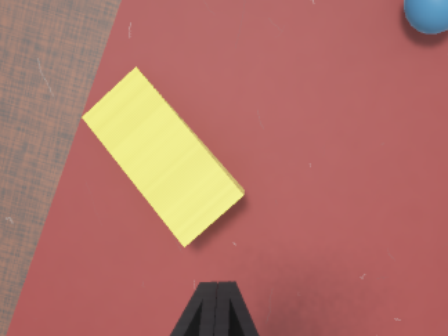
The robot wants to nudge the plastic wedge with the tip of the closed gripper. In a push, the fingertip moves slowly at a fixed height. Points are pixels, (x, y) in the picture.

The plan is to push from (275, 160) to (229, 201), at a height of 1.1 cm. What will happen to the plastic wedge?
It slides, and turns clockwise by about 25° (seen from above).
